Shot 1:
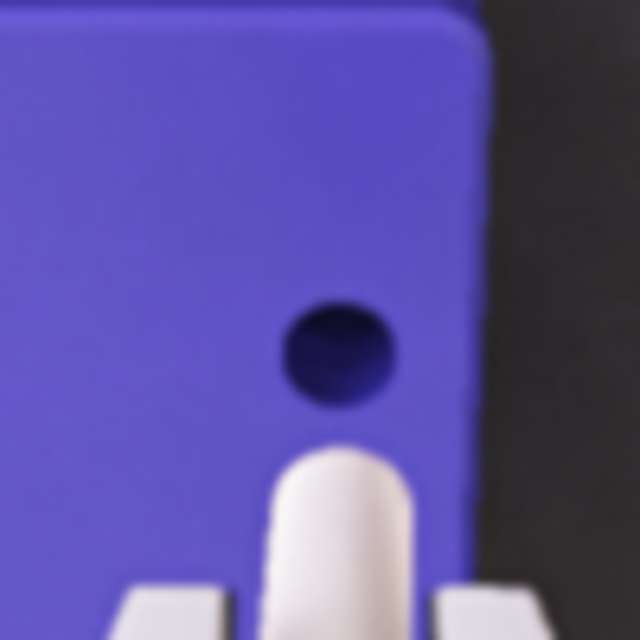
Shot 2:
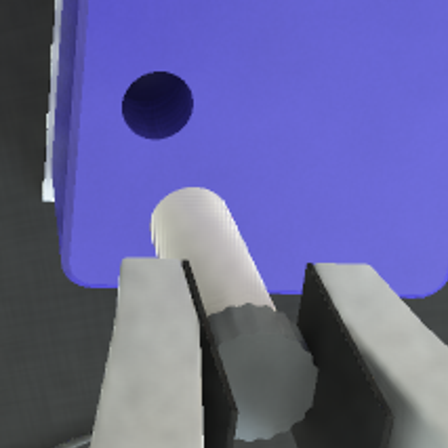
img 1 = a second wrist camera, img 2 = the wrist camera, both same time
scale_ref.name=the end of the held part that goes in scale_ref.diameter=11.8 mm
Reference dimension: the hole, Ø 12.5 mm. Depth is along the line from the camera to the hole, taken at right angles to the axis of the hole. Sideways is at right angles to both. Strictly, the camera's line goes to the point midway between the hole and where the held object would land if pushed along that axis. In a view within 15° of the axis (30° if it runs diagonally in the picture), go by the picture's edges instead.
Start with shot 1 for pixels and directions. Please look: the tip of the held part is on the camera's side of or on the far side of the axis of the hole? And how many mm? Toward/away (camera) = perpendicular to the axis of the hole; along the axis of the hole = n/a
Camera's side, 3.1 mm

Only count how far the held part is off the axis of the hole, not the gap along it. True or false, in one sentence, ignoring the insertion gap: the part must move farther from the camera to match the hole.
True, it must move farther from the camera.

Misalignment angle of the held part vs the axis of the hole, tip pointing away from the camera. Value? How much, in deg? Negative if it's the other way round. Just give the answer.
0
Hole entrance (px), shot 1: (339,355)
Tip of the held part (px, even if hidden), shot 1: (342,506)
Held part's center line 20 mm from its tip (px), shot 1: (337,610)
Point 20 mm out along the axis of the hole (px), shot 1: (340,431)
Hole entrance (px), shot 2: (157,105)
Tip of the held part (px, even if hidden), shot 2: (188,221)
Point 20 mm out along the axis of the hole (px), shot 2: (171,145)
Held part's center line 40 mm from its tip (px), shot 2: (241,354)
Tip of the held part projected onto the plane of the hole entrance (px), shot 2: (155,122)
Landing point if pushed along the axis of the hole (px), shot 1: (339,328)
